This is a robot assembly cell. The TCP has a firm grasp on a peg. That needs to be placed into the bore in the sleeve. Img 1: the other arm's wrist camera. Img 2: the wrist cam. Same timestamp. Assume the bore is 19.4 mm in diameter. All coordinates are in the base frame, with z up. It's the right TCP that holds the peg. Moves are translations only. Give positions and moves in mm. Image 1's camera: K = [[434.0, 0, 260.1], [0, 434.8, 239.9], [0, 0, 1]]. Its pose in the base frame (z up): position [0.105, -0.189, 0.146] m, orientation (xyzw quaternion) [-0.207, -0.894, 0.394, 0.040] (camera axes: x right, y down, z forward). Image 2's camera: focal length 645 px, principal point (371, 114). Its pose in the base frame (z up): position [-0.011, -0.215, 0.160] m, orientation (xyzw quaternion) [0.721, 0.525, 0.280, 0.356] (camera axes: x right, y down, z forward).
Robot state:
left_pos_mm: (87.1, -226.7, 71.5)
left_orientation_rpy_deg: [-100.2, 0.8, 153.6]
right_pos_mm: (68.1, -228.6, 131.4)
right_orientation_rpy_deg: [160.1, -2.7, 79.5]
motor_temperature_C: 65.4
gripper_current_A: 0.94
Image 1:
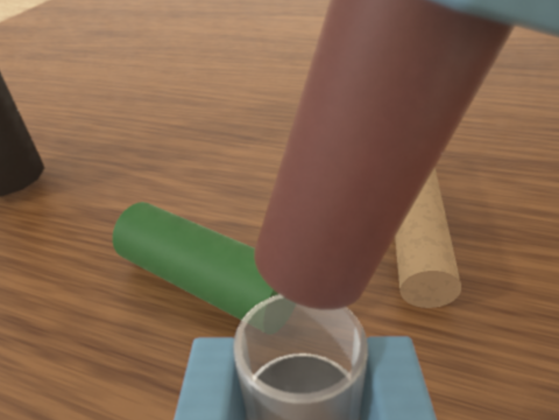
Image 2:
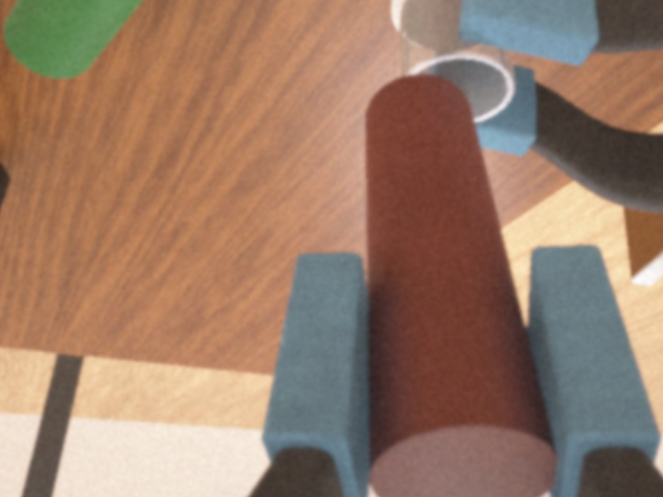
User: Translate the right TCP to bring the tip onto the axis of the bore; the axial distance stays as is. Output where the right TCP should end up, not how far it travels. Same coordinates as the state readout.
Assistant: (73.7, -222.2, 131.8)
